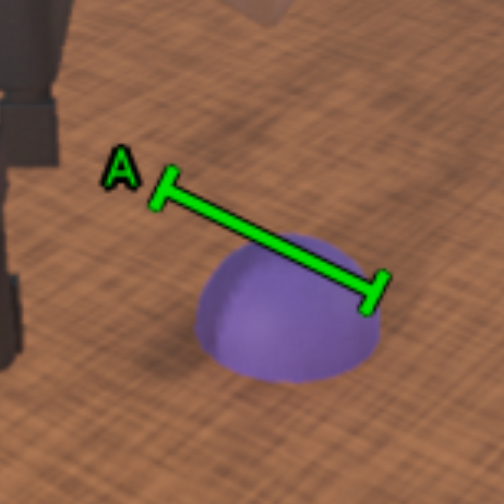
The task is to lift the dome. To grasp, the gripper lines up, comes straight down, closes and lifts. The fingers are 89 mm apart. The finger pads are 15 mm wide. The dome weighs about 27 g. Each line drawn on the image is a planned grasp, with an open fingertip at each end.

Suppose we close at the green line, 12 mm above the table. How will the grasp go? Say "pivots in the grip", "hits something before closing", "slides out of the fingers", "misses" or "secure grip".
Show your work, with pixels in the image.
Open fingertips: (164, 188) and (374, 292)
Way in: a finger hits the dome at (358, 285).
Answer: hits something before closing
